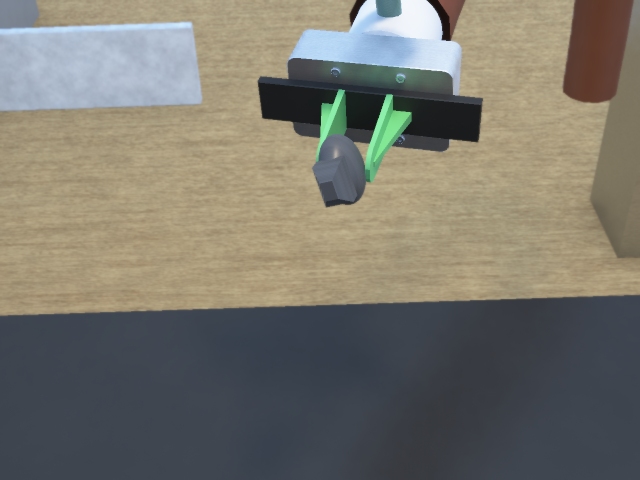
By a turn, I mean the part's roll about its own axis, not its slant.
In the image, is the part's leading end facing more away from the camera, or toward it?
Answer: toward
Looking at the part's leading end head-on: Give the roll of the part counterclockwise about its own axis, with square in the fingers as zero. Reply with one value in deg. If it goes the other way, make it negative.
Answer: 19.9
